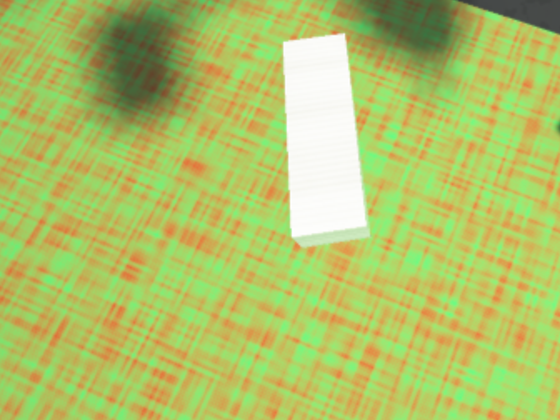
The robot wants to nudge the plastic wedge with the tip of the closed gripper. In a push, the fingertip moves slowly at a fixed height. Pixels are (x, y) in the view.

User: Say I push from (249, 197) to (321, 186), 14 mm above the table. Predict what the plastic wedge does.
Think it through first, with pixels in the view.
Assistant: In the view, it goes mostly right.
The center of mass is at (325, 156). Projected to the push's height, it's at (322, 150).
The push's line passes below the center of mass.
Pushing right, below the center of mass, turns it counterclockwise.
Answer: It slides, and turns counterclockwise by about 20° (seen from above).
